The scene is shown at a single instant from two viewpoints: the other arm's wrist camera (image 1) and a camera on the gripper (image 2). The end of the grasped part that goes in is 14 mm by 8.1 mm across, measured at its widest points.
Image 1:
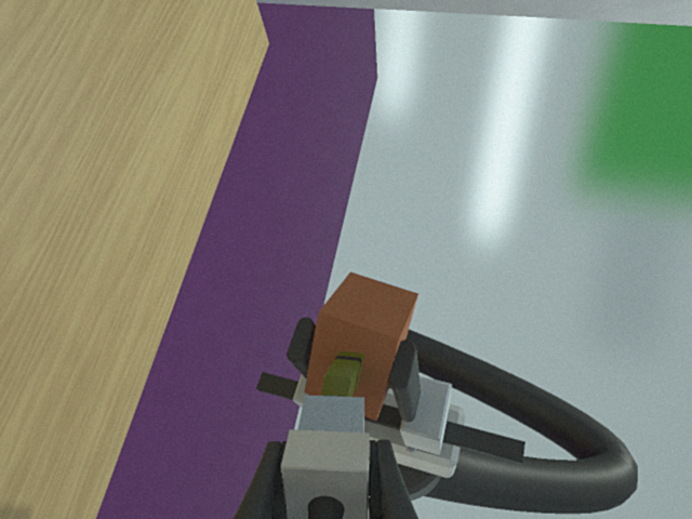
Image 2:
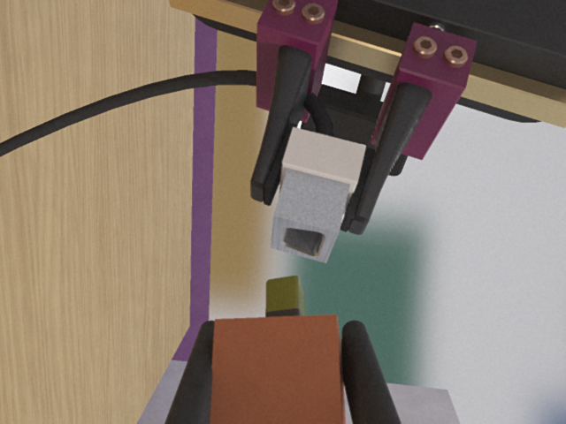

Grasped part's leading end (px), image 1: x=334, y=391
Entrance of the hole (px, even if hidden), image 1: x=335, y=427
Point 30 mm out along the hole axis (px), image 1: x=343, y=358
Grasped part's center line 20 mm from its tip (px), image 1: x=356, y=353
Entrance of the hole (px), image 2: x=301, y=241
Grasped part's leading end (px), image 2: x=285, y=285
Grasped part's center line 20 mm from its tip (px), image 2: x=285, y=370
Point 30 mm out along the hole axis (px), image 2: x=269, y=361
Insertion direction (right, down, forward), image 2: [0.26, -0.87, 0.41]
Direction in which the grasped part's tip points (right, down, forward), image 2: [0.00, -0.89, 0.45]
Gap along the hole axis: 11.3 mm
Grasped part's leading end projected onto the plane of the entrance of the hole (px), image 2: x=296, y=243
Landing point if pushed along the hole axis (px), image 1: x=331, y=420

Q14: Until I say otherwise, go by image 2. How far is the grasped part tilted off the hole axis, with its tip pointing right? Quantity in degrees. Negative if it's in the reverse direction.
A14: -15

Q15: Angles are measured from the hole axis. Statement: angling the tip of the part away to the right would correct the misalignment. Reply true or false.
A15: true

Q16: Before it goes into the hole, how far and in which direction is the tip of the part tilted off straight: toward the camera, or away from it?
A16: 3° away from the camera

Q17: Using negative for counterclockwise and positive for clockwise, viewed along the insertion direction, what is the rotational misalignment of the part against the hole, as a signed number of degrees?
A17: -11°

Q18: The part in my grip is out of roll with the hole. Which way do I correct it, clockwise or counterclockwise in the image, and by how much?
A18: Clockwise, by 11°.

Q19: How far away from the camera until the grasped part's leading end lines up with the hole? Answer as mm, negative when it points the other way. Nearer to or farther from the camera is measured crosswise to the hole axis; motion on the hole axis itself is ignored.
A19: -2.3
